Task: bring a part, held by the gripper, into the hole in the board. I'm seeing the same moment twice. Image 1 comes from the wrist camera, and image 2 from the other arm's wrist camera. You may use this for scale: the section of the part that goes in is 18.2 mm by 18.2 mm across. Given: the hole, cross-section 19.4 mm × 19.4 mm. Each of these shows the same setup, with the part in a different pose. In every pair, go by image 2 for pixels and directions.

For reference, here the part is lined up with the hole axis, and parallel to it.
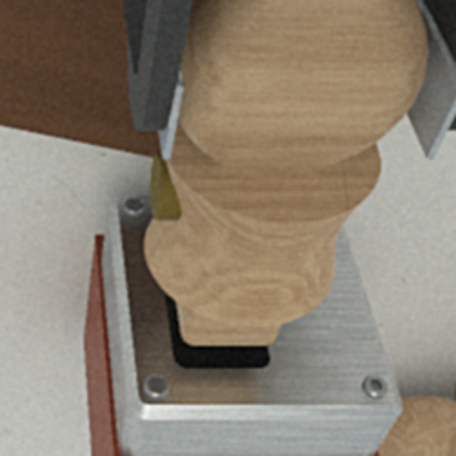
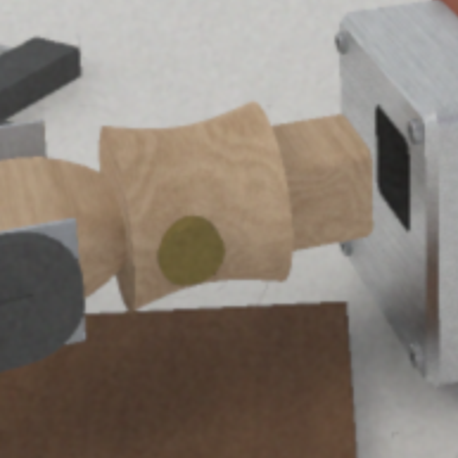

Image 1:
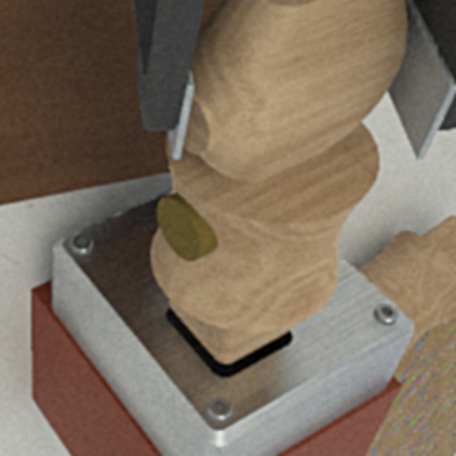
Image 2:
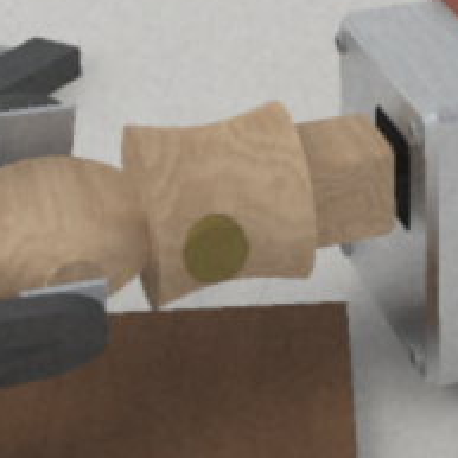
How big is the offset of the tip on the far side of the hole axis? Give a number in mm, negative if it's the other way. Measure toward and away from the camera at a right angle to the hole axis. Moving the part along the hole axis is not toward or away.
0.2
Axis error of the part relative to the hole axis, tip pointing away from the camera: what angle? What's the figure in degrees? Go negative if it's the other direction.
0
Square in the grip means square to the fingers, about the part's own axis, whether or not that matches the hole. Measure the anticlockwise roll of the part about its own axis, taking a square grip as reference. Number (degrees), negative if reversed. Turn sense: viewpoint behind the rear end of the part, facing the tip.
30
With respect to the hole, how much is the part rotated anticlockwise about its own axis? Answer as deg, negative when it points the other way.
0
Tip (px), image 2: (378, 171)

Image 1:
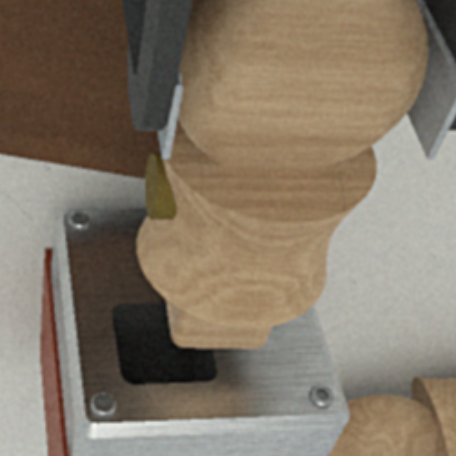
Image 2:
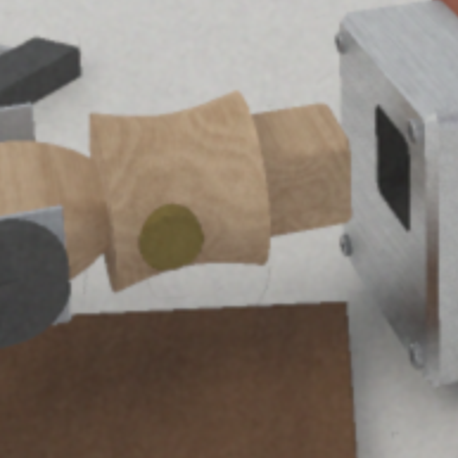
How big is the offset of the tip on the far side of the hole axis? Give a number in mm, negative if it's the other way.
8.7
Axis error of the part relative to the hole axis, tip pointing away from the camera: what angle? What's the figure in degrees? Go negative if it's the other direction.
-2
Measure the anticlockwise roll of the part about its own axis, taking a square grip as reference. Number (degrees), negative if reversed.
0
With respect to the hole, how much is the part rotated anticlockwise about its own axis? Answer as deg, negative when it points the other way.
-2
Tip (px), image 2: (338, 161)

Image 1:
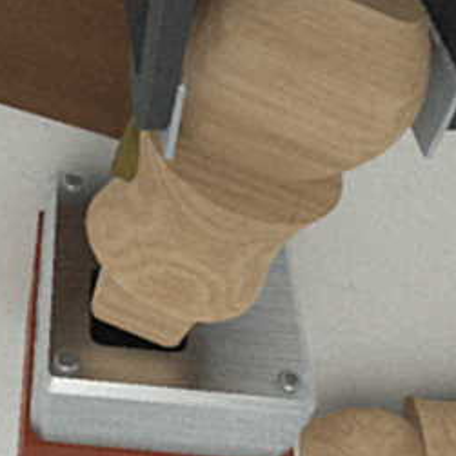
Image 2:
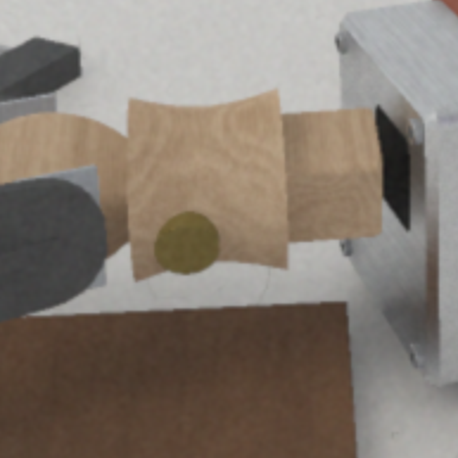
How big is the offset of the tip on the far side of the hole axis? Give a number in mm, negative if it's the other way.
-0.1
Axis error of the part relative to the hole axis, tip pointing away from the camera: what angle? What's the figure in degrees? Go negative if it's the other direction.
-11
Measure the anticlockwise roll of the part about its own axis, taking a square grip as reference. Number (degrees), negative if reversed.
-16
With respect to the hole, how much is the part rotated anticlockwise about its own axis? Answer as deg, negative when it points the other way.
-12
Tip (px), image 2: (376, 171)

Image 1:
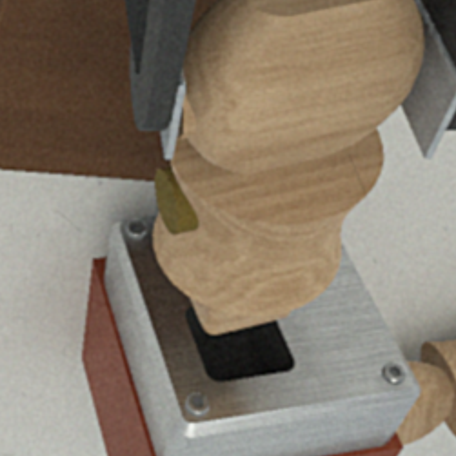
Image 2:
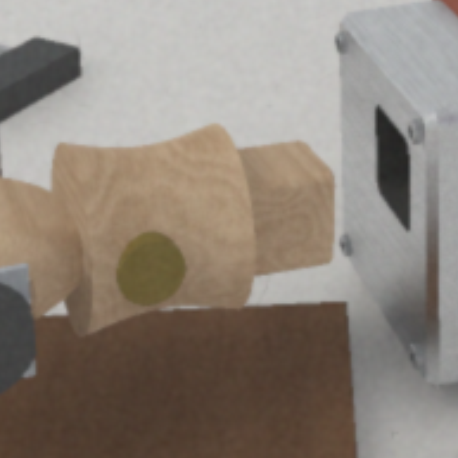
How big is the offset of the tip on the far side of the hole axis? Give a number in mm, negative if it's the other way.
-2.6
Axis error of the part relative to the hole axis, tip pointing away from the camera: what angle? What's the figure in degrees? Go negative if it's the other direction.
5
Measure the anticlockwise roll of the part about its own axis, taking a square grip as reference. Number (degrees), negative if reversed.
14
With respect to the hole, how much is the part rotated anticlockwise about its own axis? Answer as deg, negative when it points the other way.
4
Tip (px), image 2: (317, 200)
